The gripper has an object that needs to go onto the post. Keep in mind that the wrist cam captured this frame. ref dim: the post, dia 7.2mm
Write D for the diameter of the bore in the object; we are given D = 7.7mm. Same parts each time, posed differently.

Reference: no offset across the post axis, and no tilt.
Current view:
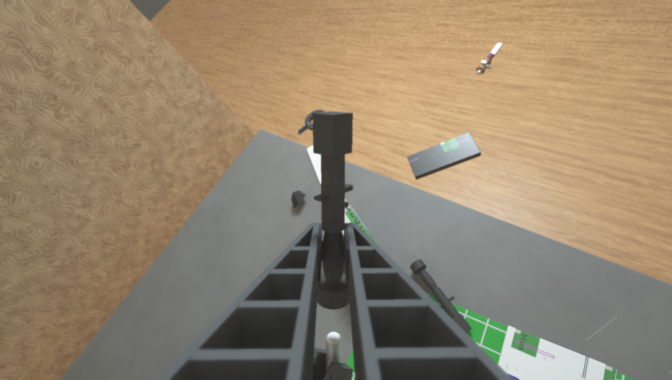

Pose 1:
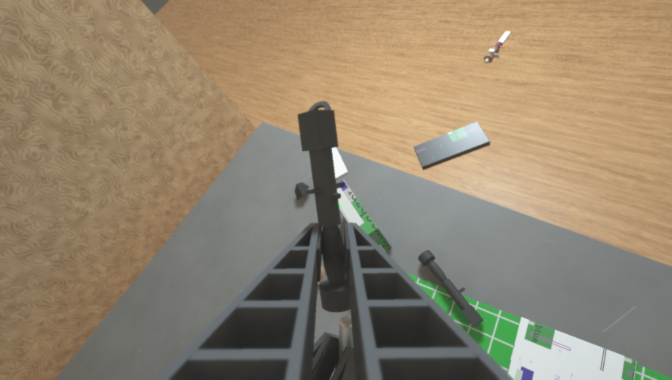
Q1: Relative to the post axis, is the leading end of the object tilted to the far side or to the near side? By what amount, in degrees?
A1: near side, 13°
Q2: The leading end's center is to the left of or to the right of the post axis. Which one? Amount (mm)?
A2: left, 3.3 mm
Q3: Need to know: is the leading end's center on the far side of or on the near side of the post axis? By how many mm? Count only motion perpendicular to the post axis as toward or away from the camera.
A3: near side, 0.6 mm
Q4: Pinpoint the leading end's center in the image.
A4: (339, 303)
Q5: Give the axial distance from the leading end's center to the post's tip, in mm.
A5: 8.7 mm

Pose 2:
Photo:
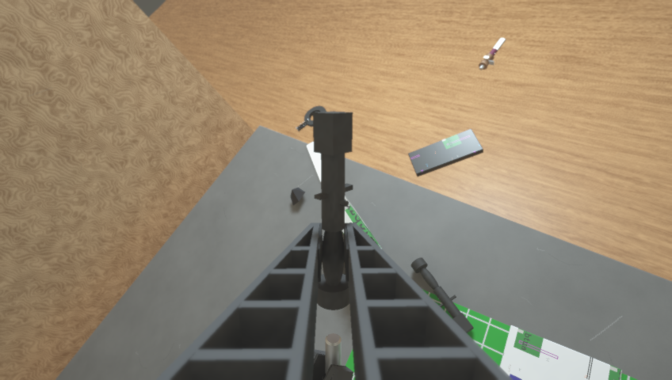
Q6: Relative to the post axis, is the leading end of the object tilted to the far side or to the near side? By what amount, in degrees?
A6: near side, 2°
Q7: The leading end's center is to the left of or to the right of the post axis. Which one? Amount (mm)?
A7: right, 0.1 mm
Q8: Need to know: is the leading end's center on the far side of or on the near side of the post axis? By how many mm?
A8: far side, 3.9 mm
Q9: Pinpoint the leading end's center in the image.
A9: (333, 299)
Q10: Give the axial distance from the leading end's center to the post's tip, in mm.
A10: 17.5 mm

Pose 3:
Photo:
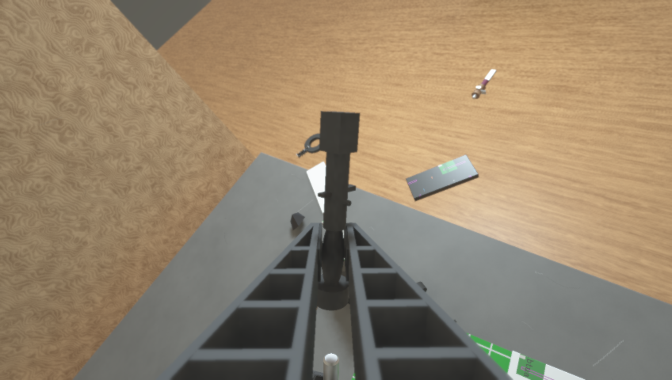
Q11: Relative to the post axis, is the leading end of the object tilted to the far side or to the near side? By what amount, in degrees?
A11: far side, 1°
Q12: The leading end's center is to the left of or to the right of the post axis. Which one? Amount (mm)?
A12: left, 0.1 mm
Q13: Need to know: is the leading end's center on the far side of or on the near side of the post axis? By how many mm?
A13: far side, 2.5 mm
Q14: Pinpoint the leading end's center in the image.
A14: (330, 300)
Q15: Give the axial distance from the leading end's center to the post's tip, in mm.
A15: 27.7 mm

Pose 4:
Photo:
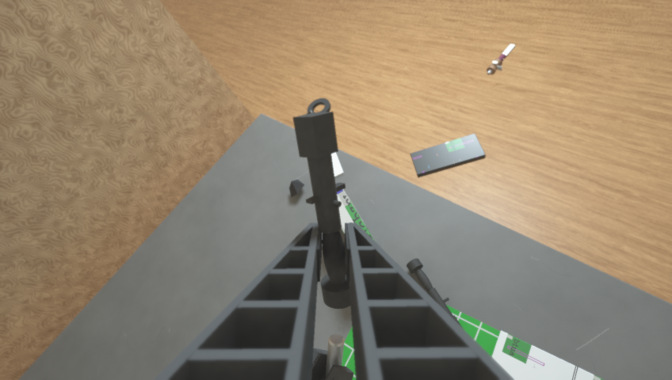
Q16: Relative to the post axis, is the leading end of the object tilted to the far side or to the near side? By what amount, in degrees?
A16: 0°
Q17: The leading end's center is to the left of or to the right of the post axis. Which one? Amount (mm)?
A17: right, 0.1 mm
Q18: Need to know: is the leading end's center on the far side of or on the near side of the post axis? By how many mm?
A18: far side, 4.9 mm
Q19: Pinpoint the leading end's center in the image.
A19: (340, 297)
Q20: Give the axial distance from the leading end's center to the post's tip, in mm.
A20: 18.6 mm
